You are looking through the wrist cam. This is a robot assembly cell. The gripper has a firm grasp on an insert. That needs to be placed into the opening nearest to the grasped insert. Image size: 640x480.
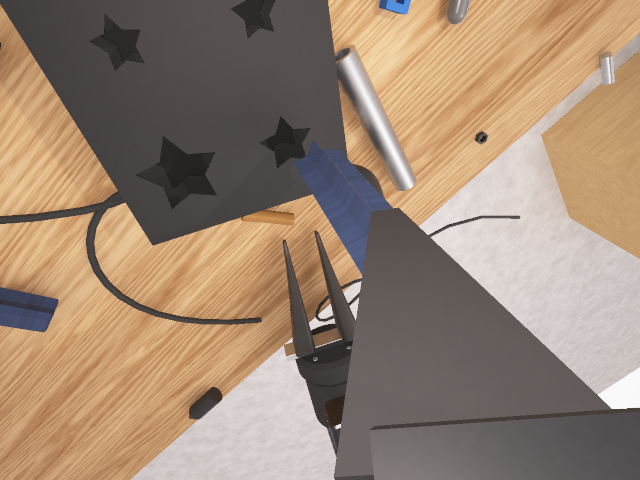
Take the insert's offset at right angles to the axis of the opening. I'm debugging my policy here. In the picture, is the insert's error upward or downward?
Downward
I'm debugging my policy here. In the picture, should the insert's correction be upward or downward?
Upward
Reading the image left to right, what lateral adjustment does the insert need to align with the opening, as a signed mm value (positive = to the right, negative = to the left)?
-9.7 mm
